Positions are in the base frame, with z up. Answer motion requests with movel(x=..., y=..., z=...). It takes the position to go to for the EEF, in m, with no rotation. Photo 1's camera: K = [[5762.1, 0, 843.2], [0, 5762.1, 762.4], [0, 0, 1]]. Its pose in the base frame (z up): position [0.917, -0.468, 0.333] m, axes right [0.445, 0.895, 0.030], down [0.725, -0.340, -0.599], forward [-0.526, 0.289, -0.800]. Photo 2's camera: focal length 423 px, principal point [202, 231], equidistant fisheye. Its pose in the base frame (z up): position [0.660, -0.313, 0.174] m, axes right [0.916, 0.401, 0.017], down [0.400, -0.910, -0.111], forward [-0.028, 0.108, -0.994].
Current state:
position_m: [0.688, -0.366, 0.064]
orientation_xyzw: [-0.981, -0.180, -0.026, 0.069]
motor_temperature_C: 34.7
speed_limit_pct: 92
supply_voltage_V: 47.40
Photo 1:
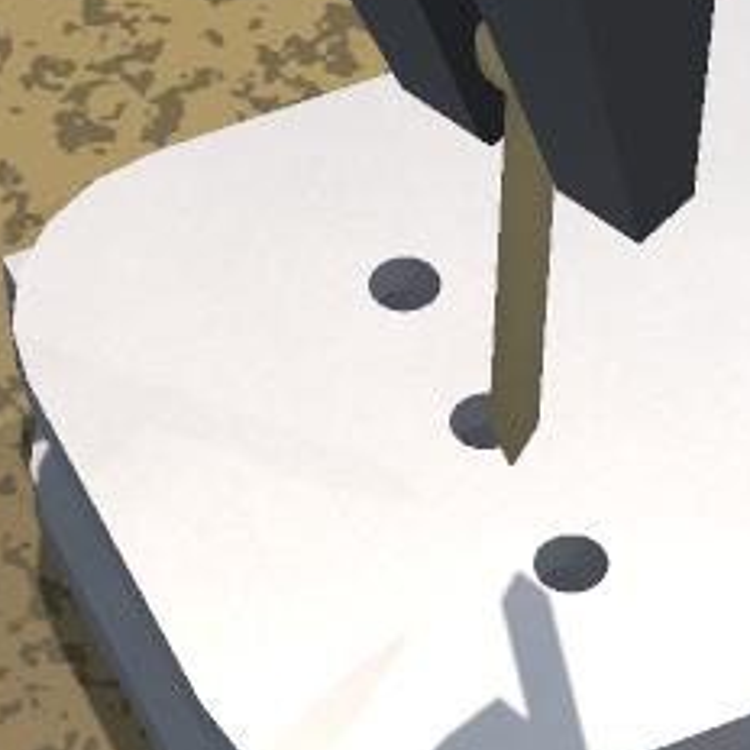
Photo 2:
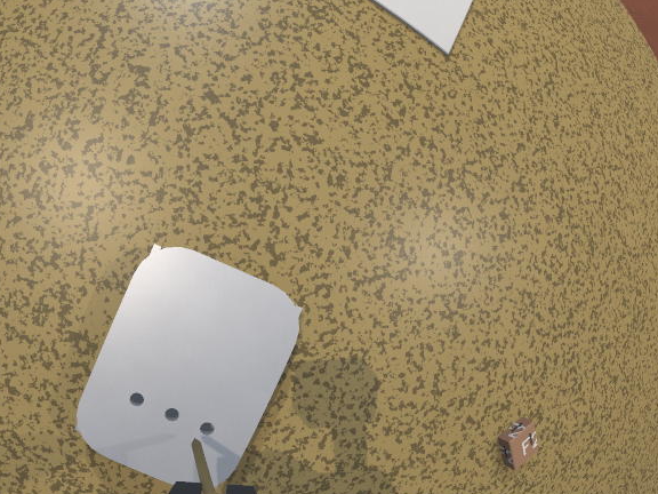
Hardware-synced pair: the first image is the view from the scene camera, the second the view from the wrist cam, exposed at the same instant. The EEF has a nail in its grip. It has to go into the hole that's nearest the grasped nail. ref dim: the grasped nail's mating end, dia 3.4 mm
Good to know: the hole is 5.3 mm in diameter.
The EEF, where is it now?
[0.688, -0.366, 0.064]
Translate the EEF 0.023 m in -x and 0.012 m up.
movel(x=0.665, y=-0.366, z=0.076)
